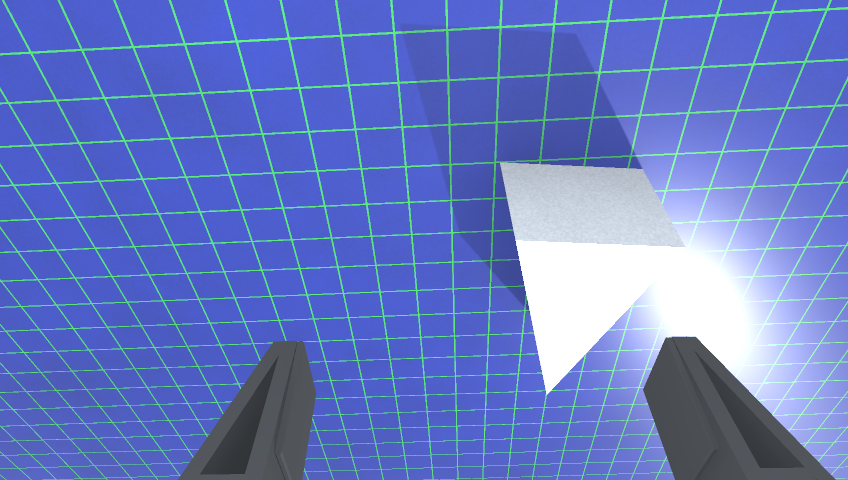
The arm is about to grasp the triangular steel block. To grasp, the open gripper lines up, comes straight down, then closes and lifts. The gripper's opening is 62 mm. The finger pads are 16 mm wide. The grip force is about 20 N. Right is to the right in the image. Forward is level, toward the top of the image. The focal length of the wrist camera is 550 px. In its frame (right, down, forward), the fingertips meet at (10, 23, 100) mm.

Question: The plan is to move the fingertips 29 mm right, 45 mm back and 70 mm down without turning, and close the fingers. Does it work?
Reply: Yes.

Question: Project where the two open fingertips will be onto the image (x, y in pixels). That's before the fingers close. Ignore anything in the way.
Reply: (447, 273) and (634, 270)
